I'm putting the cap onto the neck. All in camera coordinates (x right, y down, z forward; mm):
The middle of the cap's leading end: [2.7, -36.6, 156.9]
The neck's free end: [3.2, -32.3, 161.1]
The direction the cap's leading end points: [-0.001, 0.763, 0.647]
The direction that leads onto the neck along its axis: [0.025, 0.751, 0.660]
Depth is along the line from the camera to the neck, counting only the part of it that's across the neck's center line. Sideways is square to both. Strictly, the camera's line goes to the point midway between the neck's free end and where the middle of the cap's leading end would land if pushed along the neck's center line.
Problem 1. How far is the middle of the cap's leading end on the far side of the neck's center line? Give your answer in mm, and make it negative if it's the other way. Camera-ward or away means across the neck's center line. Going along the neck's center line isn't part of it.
-0.3
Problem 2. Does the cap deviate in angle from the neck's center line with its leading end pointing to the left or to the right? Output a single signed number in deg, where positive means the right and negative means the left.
-2
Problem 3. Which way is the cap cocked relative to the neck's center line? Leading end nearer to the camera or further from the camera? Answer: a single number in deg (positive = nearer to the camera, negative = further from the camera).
1
